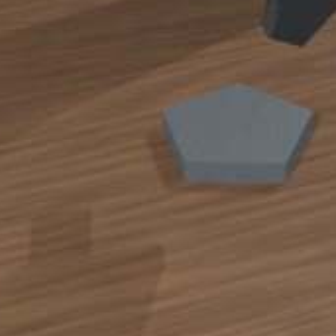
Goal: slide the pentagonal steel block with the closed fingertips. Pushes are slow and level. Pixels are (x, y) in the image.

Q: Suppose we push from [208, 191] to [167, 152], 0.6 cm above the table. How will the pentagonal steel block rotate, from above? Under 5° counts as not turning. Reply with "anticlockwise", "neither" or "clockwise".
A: clockwise
